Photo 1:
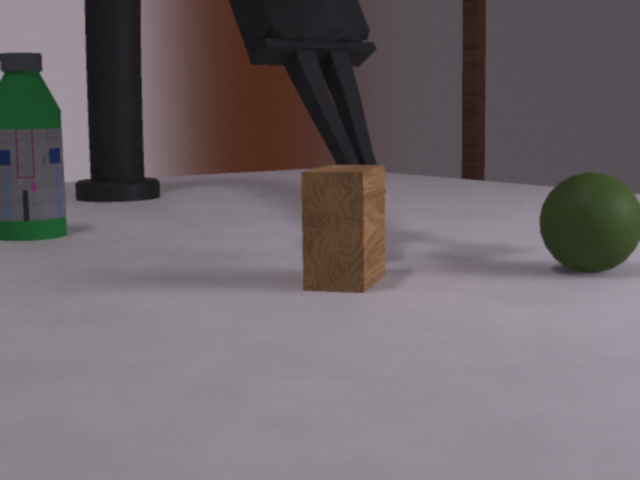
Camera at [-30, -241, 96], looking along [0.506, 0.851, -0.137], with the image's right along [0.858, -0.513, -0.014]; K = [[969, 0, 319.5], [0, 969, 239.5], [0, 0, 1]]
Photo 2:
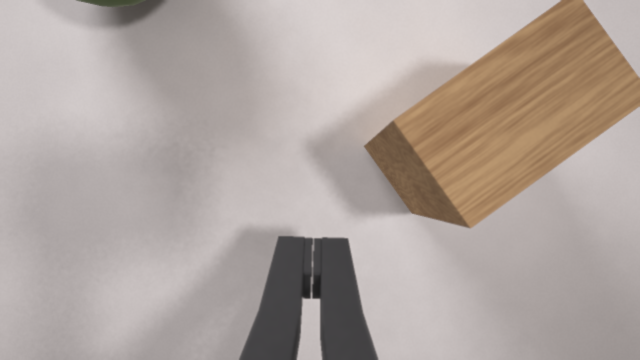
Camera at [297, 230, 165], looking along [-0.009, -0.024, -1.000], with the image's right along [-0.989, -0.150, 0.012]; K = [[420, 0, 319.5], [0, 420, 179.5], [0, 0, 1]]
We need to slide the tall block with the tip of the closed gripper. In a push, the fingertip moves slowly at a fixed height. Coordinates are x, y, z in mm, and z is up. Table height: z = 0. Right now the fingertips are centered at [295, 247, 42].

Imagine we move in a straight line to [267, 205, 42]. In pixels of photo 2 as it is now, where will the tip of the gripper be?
[430, 122]

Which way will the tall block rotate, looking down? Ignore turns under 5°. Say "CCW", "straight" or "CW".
CW

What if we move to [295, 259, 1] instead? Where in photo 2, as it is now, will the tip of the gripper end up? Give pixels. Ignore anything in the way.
[308, 265]

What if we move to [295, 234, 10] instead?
[318, 201]
